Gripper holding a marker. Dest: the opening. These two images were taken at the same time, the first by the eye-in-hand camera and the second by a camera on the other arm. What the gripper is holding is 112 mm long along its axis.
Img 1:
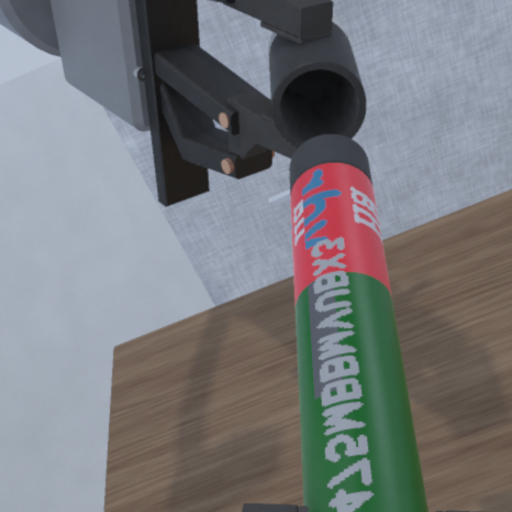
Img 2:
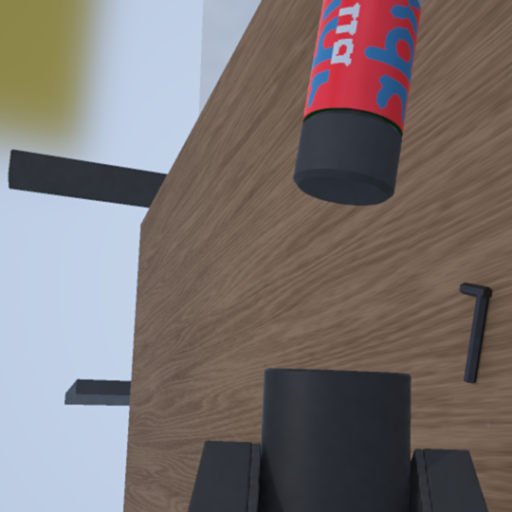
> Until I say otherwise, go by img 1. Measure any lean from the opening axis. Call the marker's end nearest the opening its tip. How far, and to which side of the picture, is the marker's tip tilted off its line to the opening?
2° to the right
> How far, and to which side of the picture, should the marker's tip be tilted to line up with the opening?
2° to the left
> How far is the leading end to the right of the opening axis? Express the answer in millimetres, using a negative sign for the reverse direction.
-0.1
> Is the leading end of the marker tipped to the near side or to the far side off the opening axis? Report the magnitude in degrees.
Near side, 7 degrees
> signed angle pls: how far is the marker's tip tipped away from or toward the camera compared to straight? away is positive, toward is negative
-7°
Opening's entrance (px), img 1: [319, 109]
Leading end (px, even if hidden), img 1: [328, 166]
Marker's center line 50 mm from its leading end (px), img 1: [347, 337]
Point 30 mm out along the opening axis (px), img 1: [329, 166]
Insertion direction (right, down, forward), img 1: [-0.07, -0.64, 0.76]
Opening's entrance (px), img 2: [337, 370]
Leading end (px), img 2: [342, 192]
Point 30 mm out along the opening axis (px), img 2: [342, 192]
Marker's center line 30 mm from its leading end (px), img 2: [368, 28]
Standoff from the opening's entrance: 30.1 mm
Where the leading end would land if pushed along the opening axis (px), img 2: [337, 370]
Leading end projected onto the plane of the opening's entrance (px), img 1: [319, 109]
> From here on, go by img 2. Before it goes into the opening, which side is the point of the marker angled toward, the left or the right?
It's angled toward the left.
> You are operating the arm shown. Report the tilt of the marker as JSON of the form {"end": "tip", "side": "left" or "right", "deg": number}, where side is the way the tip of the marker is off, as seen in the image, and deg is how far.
{"end": "tip", "side": "left", "deg": 7}
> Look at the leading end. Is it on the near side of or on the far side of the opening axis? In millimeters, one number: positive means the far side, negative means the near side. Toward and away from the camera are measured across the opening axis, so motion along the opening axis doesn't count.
-0.1
